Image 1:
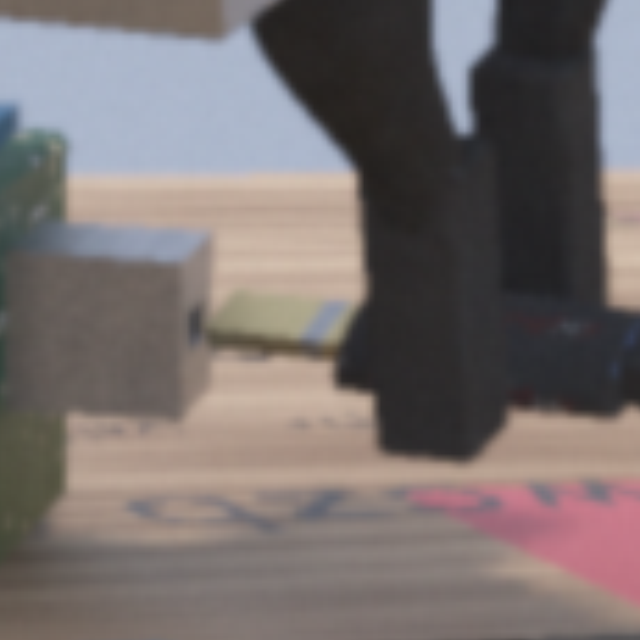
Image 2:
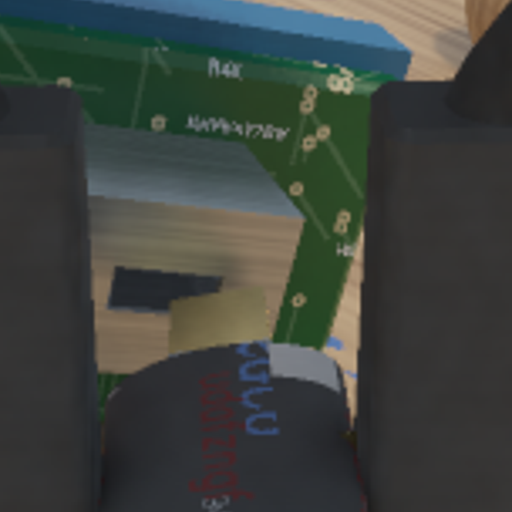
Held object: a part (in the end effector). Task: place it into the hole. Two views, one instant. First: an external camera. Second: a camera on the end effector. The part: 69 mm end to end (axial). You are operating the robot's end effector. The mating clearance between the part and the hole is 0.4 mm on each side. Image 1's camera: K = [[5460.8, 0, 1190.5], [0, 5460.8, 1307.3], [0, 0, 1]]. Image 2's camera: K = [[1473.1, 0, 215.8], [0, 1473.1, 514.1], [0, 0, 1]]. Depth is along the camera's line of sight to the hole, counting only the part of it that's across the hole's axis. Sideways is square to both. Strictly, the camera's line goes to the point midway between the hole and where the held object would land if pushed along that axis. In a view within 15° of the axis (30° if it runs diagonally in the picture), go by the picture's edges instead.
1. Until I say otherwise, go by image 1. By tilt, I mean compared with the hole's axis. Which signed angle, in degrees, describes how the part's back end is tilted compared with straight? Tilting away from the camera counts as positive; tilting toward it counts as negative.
-16°
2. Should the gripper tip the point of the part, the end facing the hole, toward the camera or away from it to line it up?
Toward the camera
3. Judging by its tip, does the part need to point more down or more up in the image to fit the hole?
down
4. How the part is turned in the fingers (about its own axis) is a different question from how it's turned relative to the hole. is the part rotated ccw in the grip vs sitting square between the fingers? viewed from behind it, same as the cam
yes
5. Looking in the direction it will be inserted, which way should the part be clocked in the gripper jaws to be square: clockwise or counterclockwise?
Clockwise
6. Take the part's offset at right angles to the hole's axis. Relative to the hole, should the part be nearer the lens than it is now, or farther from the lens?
Nearer
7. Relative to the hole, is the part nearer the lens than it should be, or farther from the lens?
Farther
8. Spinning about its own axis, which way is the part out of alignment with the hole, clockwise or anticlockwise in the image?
It's out anticlockwise.
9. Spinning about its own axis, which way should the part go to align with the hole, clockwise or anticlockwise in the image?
It should go clockwise.
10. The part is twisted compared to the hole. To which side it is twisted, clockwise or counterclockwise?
Counterclockwise
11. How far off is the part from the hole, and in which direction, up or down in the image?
0.7 mm up
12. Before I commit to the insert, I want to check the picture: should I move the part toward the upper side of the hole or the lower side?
Move it toward the lower side in the picture.
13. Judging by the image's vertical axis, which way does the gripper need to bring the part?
Down
